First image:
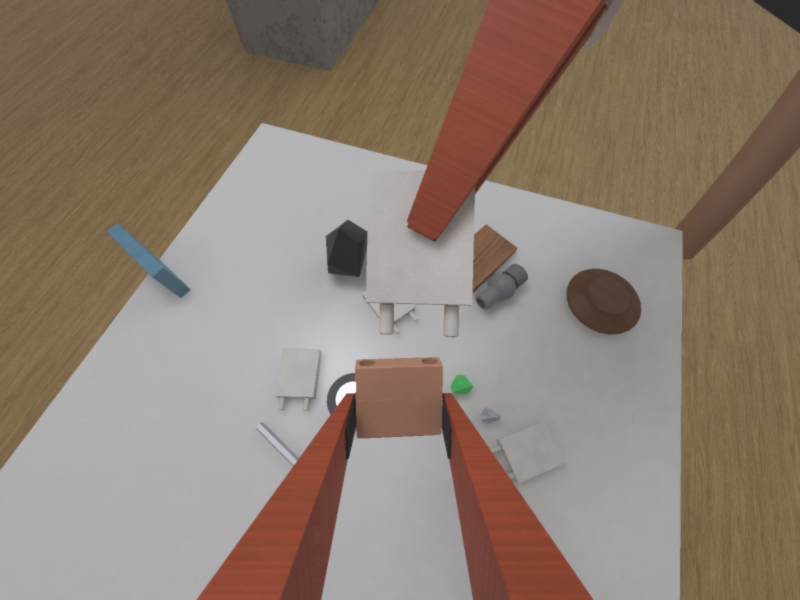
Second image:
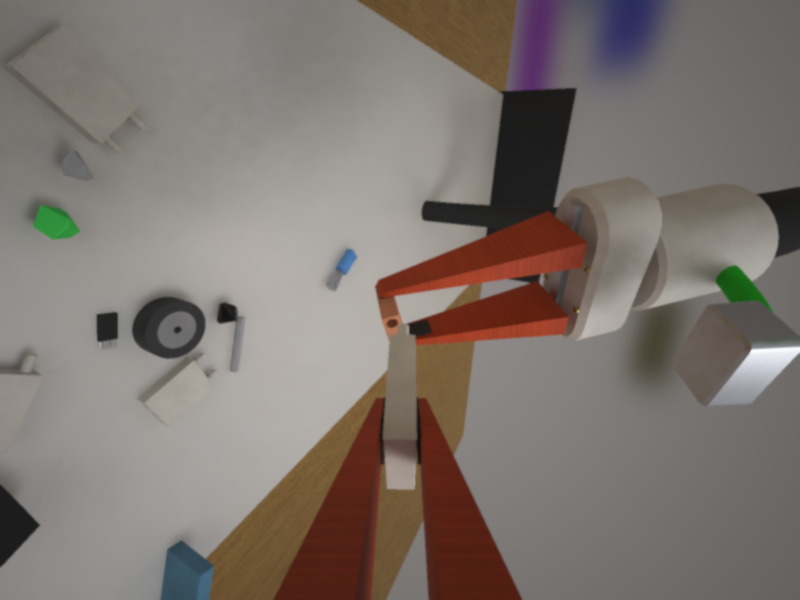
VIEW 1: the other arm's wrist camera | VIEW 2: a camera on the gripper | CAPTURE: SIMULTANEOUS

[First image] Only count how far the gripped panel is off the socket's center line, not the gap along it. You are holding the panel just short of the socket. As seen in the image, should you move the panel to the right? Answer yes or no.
No
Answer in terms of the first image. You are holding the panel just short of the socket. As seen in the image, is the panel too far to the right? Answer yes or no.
Yes
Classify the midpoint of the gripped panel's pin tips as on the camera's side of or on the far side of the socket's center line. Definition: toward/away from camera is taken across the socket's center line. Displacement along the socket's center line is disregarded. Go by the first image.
camera's side
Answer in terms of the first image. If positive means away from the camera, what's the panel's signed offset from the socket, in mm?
-2.3 mm
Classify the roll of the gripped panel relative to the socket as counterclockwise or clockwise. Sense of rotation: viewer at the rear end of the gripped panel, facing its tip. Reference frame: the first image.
clockwise
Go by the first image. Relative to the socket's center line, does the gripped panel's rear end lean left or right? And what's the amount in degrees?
right, 1°
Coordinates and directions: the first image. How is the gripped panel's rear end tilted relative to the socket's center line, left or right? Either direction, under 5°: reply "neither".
neither
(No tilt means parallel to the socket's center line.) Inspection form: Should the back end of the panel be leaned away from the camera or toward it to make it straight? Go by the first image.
The back end should be leaned 11° toward the camera.
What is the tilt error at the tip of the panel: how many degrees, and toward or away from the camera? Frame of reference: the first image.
11° toward the camera
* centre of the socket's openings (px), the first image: (398, 362)
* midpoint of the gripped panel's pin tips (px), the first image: (418, 335)
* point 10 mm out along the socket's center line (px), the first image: (398, 340)
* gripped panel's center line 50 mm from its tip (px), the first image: (421, 220)
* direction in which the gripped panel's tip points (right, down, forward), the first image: [-0.03, 1.00, 0.00]
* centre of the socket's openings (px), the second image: (397, 339)
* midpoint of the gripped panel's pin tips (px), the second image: (403, 344)
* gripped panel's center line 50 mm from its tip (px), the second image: (401, 424)
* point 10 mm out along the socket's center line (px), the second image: (400, 351)
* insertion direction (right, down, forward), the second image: [-0.18, -0.63, 0.76]
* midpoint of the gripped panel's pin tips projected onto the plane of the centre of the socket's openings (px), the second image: (399, 328)
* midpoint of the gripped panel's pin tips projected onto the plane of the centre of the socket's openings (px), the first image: (417, 364)
